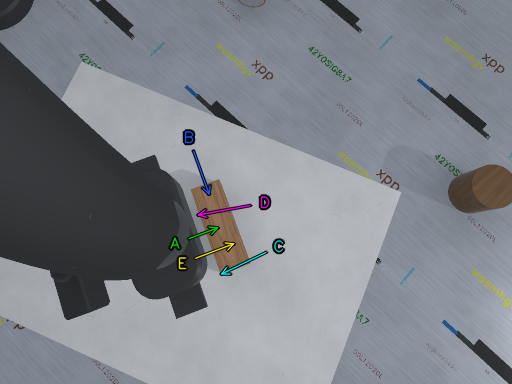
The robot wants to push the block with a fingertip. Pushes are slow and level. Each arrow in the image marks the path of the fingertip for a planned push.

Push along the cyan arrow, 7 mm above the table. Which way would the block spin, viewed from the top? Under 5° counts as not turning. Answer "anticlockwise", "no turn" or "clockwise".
clockwise
